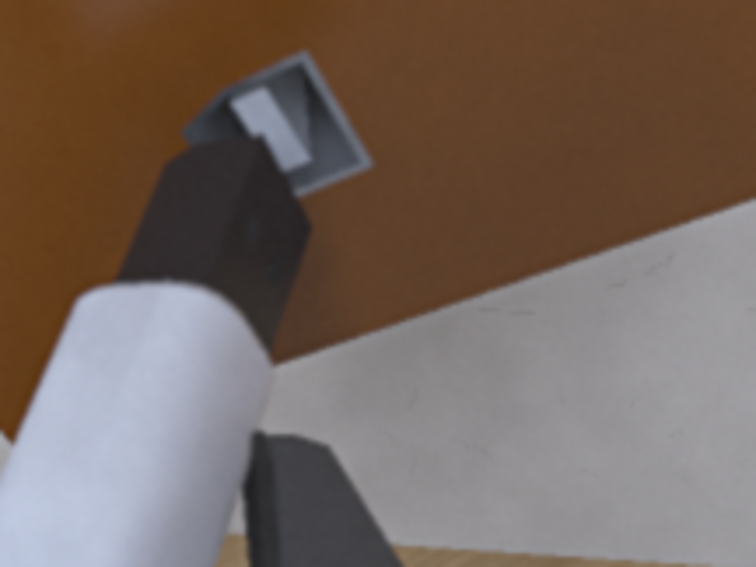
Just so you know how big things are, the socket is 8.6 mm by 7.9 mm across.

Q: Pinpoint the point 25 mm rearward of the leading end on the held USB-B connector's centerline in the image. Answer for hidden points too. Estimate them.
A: (101,536)
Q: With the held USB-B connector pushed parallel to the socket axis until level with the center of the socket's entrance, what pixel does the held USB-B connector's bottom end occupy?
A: (235,166)
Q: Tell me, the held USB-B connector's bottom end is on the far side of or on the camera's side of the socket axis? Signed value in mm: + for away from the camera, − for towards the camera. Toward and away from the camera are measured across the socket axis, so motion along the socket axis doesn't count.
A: 1.9
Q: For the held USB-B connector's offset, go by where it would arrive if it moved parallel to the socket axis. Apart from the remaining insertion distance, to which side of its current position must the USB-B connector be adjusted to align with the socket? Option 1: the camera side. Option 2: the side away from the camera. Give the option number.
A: 1
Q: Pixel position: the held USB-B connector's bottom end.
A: (236,184)
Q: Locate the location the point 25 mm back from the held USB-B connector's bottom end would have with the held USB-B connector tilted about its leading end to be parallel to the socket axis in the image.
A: (244,525)
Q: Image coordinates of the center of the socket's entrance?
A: (272,140)
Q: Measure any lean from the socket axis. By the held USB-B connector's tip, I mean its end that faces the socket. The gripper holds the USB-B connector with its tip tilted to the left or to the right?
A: The tip is tilted to the right.
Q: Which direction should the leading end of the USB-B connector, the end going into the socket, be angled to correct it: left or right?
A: left
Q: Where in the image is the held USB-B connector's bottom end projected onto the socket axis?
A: (273,158)
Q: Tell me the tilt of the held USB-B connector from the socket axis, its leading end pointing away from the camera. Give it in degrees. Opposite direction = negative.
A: -6.5
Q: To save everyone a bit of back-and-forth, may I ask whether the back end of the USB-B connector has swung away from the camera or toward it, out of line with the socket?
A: Away
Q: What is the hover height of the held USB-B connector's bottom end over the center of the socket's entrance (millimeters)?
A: 1.7 mm
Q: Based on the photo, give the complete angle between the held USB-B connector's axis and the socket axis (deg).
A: 18.5°
